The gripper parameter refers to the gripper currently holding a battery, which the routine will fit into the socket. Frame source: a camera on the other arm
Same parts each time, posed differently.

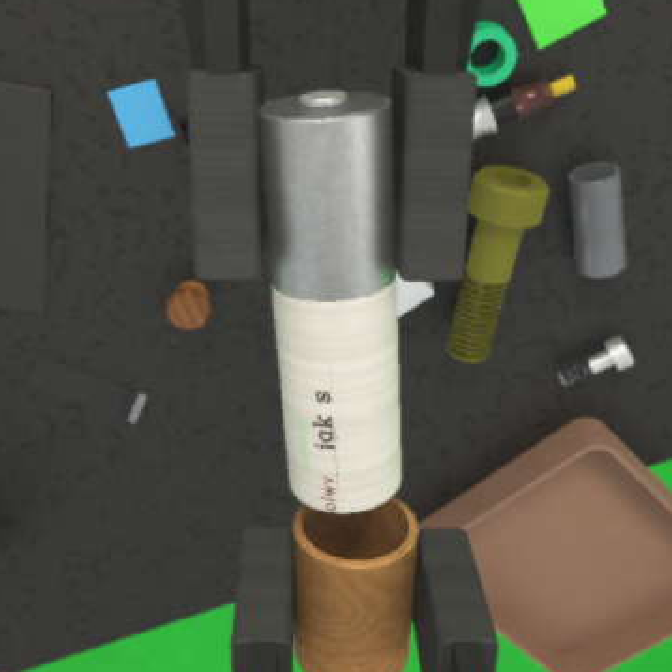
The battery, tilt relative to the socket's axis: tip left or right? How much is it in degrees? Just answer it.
Right, 3.8 degrees
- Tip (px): (345,479)
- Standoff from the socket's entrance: 13.4 mm

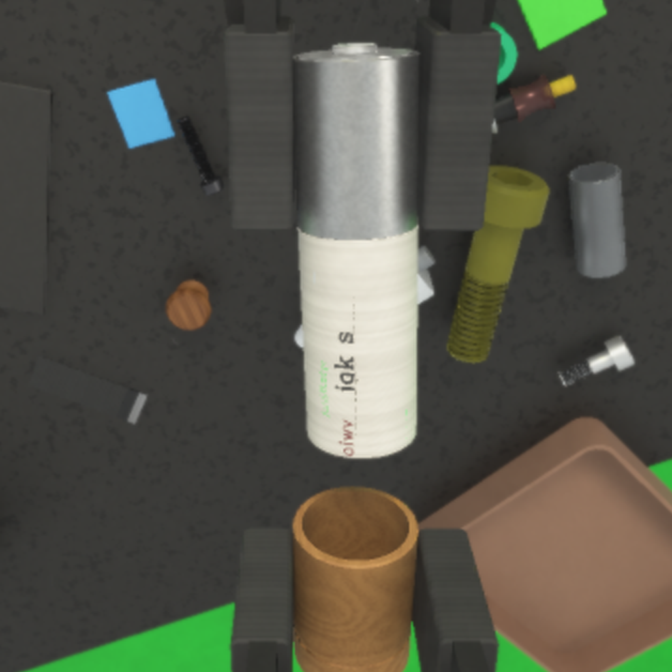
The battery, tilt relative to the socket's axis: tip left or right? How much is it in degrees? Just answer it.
Right, 2.6 degrees
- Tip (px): (361,431)
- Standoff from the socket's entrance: 19.2 mm

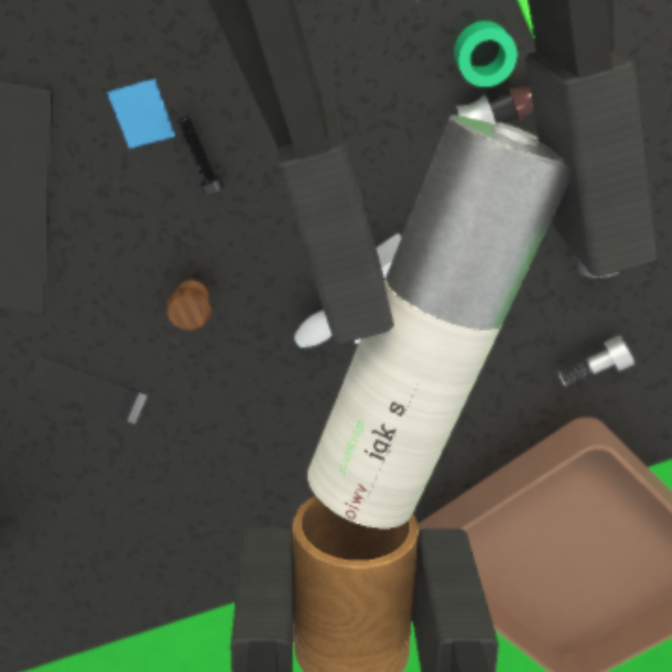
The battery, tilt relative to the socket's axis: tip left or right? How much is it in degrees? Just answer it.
Left, 18.3 degrees
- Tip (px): (359,491)
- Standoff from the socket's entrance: 11.4 mm

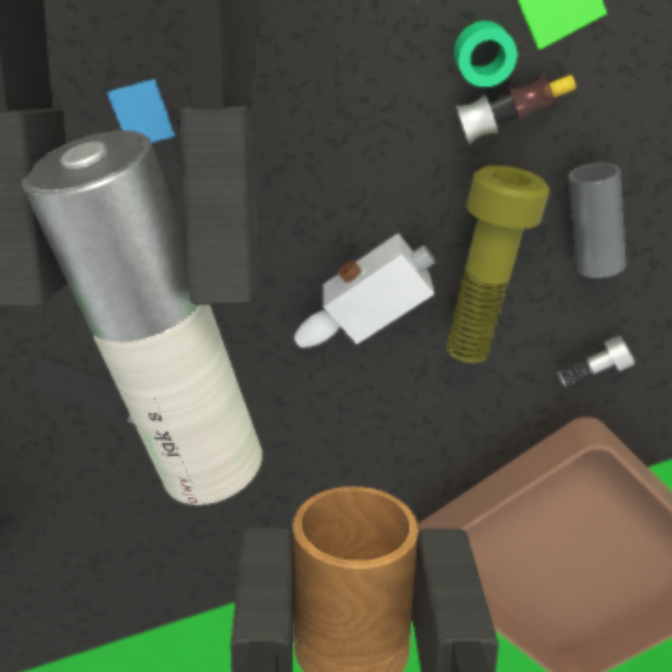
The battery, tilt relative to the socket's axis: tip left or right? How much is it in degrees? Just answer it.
Right, 13.0 degrees
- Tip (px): (212,465)
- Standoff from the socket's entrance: 7.7 mm

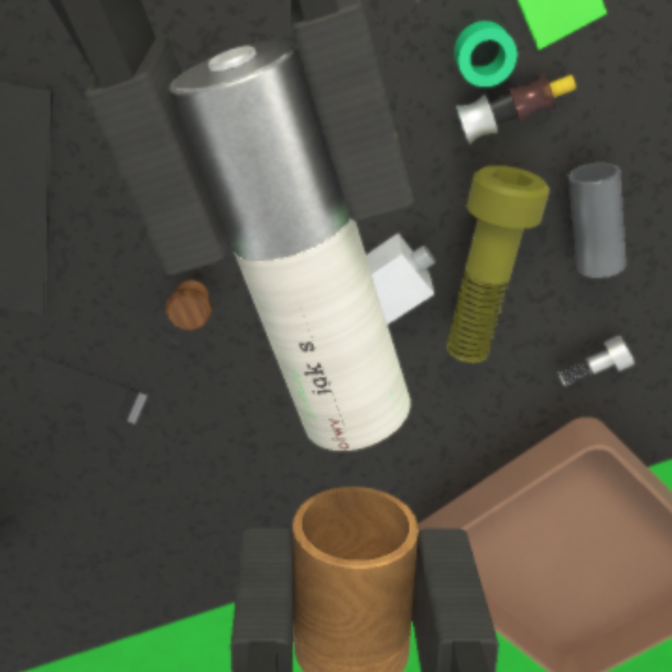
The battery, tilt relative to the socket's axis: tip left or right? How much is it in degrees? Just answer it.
Right, 16.8 degrees
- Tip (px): (357,414)
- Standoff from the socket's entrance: 22.6 mm
